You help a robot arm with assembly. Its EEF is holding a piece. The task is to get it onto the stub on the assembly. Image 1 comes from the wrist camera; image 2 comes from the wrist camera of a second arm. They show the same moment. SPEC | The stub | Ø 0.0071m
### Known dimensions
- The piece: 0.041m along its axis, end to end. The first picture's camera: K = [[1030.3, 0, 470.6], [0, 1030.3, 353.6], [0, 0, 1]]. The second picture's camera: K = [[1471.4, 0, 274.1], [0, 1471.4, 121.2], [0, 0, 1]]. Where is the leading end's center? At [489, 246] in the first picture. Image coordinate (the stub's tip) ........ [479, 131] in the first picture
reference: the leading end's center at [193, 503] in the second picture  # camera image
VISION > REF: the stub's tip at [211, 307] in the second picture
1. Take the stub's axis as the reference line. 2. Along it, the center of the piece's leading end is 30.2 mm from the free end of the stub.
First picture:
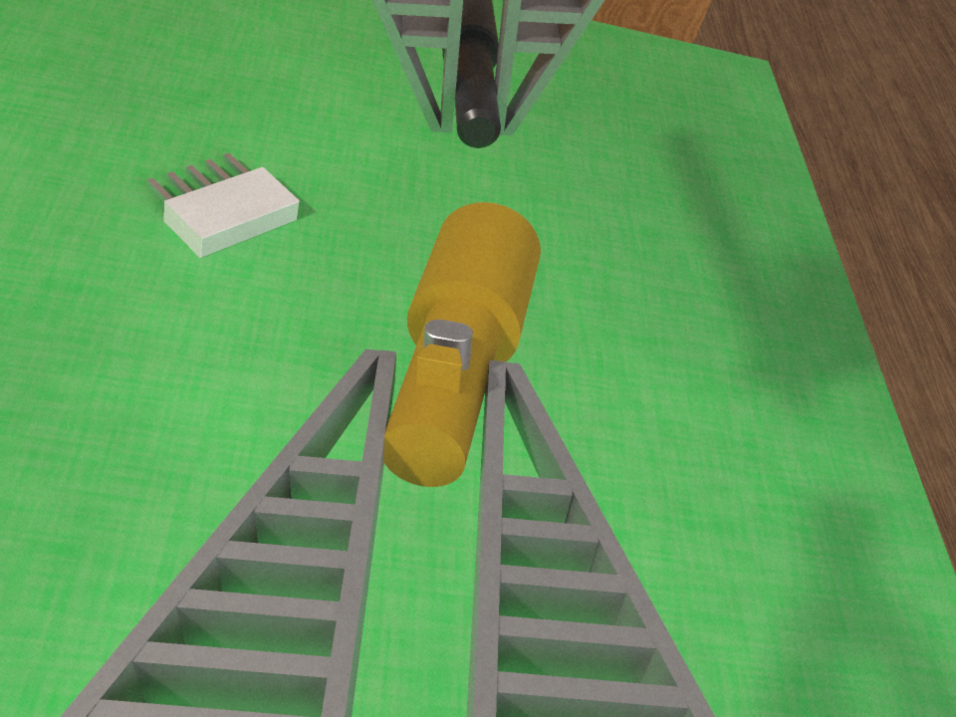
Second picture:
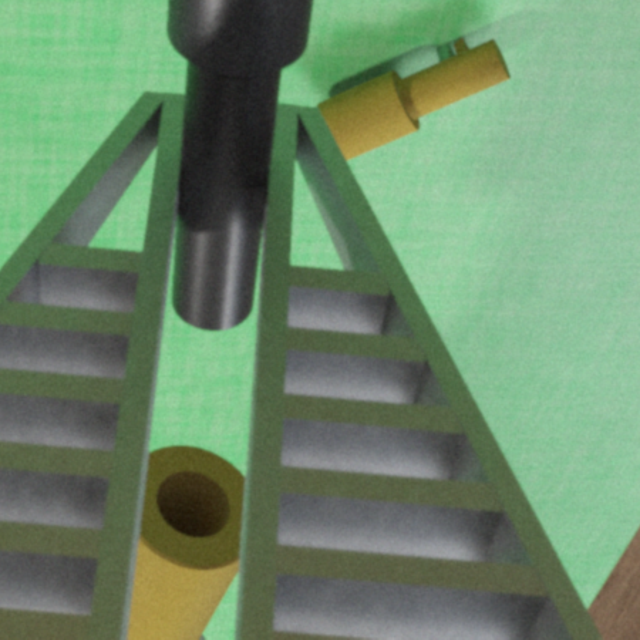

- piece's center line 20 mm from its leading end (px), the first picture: [461, 334]
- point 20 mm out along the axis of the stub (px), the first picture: [486, 198]
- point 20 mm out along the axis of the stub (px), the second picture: [198, 451]
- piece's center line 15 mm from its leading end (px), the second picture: [153, 582]
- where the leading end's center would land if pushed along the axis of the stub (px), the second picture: [213, 296]
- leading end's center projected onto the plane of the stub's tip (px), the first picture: [478, 138]
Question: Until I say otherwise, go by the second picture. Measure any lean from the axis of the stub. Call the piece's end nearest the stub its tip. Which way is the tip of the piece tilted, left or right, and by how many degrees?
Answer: Right, 13 degrees
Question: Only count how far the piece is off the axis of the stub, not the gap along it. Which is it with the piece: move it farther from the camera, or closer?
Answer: Move it closer to the camera, 1.3 mm.
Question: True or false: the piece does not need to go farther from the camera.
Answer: True
